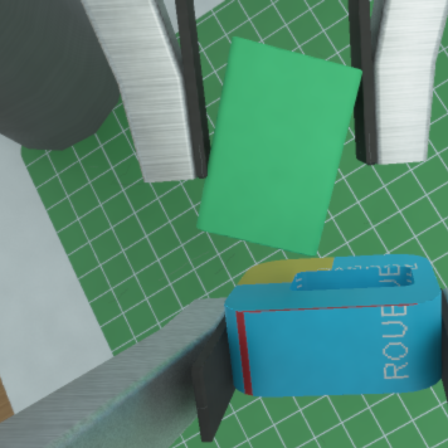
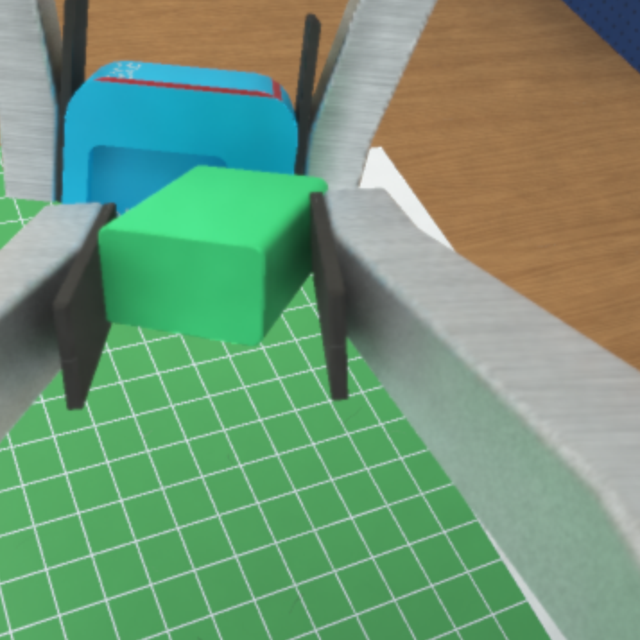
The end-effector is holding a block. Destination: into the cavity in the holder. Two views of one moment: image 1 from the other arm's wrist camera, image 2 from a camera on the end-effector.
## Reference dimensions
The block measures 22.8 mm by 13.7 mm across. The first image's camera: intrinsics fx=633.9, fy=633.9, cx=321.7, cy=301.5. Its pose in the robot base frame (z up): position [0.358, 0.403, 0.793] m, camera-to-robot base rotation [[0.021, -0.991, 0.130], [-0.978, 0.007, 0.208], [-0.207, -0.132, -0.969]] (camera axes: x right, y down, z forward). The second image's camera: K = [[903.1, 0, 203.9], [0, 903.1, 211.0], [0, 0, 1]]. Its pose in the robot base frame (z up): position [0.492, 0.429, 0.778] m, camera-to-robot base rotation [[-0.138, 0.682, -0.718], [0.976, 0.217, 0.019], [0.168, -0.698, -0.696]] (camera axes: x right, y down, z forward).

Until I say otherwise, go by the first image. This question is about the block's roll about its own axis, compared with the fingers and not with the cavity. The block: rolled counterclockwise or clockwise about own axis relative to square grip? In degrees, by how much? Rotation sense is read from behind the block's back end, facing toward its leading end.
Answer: 5° clockwise
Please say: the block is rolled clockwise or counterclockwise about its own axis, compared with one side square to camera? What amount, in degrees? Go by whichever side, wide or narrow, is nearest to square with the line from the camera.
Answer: 2° clockwise
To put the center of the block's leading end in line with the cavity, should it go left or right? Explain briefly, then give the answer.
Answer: Leading end at (258, 235), cavity at (352, 278)
Gap along the axis ≈ 9.8 mm
Pushed straight in, it lands at (263, 284)
Its miss has a component of 88.8 px left
Scale that way ≈ 5.06 px/mm
Offset = 88.8 / 5.06 = 17.5 mm
=> Right
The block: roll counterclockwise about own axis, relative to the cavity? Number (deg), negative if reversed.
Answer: 5
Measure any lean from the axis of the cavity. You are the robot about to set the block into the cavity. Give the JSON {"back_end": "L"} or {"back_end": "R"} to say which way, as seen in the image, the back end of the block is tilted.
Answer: {"back_end": "R"}
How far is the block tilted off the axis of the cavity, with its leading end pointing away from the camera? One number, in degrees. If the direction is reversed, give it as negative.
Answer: 2
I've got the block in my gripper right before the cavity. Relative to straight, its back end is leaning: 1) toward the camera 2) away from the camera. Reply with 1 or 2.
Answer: 1
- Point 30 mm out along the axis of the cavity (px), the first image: (343, 120)
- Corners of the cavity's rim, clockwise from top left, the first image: (296, 271), (410, 266), (415, 285), (288, 291)
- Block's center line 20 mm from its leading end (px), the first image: (281, 132)
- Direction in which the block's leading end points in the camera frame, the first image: [-0.24, 0.92, 0.30]
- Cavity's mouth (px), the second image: (155, 191)
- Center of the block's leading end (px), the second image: (258, 211)
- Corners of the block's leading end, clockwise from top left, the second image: (192, 164), (329, 177), (325, 260), (192, 243)
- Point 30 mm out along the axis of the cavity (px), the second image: (133, 256)
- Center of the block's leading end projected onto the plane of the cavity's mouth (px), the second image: (257, 193)
